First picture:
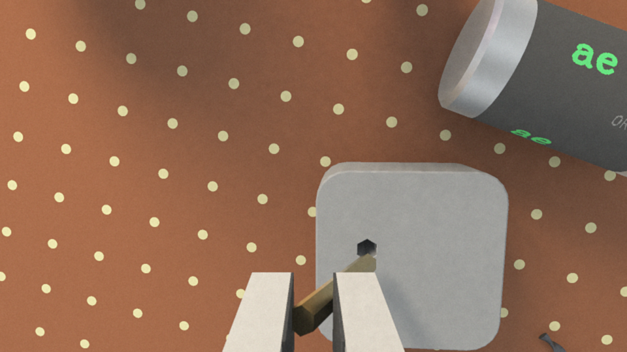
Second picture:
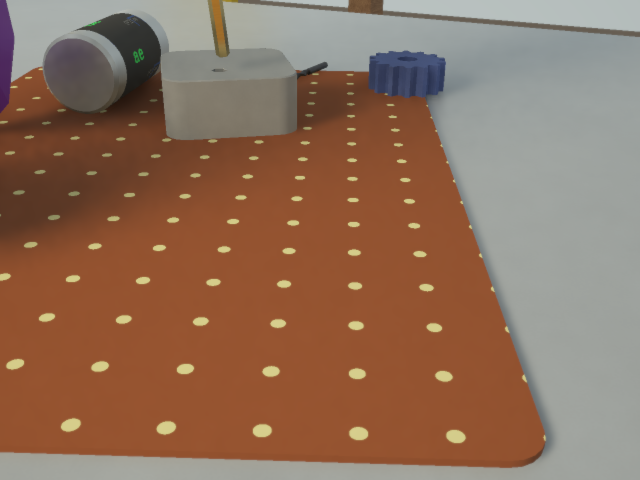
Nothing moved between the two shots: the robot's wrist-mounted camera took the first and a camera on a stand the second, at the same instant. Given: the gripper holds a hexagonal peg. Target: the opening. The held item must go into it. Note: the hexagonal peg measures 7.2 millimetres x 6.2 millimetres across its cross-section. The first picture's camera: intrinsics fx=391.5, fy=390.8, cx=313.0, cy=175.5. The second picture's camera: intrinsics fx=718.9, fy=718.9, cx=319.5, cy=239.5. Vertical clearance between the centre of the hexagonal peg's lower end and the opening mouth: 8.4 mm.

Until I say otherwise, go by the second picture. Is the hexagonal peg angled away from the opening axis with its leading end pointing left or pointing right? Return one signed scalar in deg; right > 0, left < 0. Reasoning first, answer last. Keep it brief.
Leading end at [222, 53]
20 mm back along its center line: [217, 18]
If it were straight, that would be at [220, 13]
The difference has a component of 3.5 px left
At about 2.02 px/mm, that's 3.5 / 2.02 = 1.7 mm
Its back end leans asin(1.7 / 20) = 5° that way, so its leading end points right
Answer: 5

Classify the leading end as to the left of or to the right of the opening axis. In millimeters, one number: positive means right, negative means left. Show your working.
Leading end at [222, 53], opening at [219, 70]
Gap along the axis ≈ 8.4 mm
Pushed straight in, it lands at [223, 70]
Its miss has a component of 4.3 px right
Scale that way ≈ 1.94 px/mm
Offset = 4.3 / 1.94 = 2.2 mm
Answer: 2.2

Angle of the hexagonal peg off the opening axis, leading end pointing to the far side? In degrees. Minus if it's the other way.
19

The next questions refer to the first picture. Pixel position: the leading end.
[367, 263]

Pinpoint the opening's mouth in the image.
[366, 249]

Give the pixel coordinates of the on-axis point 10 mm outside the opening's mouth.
[368, 259]

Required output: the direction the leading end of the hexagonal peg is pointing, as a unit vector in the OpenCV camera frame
[0.39, -0.02, 0.92]

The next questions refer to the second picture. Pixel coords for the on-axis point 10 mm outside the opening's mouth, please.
[218, 50]

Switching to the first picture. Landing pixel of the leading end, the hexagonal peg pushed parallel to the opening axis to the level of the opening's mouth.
[366, 255]

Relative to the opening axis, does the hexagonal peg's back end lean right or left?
left

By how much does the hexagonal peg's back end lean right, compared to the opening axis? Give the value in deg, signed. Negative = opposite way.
-17
